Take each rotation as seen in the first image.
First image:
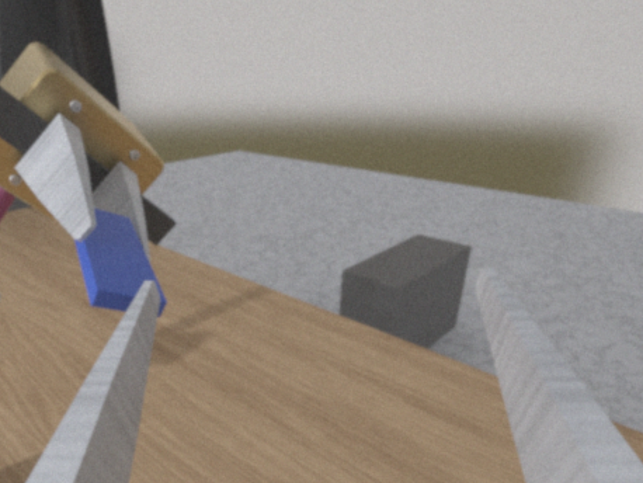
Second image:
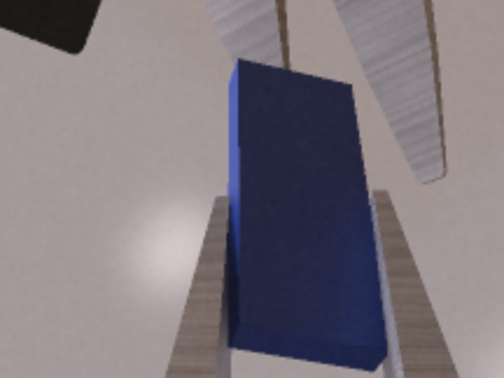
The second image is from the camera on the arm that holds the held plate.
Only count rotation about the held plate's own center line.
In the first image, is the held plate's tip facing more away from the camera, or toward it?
toward

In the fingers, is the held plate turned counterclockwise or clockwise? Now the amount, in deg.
counterclockwise, 21°

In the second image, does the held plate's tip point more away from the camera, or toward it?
away

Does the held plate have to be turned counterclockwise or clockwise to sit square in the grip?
clockwise
